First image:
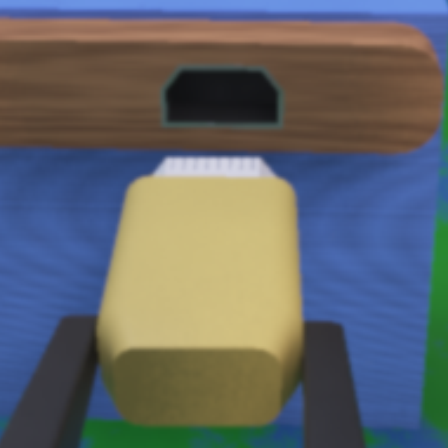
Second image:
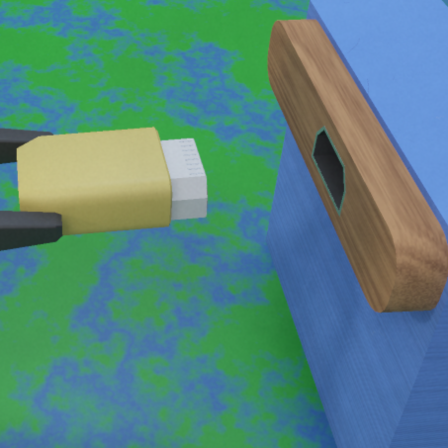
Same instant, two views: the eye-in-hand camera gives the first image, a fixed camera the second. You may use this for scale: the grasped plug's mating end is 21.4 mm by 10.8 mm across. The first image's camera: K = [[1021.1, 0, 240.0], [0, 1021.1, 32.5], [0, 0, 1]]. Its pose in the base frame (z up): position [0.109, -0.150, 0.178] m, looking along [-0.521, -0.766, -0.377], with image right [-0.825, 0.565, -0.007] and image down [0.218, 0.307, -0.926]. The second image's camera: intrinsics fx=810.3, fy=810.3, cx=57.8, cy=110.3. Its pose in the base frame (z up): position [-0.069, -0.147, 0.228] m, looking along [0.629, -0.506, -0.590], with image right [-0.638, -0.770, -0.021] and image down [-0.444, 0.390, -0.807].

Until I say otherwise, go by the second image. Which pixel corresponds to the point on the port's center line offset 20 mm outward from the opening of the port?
[252, 168]
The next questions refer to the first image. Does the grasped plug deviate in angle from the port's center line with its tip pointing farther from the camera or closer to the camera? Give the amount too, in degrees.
Closer, 1°
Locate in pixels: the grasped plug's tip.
[214, 185]
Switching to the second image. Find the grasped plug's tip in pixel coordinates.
[198, 172]
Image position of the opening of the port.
[329, 165]
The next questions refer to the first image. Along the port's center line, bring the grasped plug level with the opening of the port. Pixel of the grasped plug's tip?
[227, 95]
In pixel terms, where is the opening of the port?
[221, 96]
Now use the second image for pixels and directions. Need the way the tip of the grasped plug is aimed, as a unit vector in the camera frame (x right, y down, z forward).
[1.00, -0.08, 0.03]
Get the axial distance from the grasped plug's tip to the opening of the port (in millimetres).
34.1 mm
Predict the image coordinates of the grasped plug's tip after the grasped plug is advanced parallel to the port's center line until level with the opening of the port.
[330, 167]
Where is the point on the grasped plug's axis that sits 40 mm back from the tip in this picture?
[42, 185]
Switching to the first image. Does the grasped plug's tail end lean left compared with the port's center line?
No
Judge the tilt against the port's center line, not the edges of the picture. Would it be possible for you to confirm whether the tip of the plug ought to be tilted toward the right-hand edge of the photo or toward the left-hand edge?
It ought to be tilted toward the right-hand edge.
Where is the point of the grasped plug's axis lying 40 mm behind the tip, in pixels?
[200, 353]
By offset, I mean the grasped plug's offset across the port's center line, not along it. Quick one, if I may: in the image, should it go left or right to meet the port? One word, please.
left
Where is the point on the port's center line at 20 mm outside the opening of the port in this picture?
[214, 146]
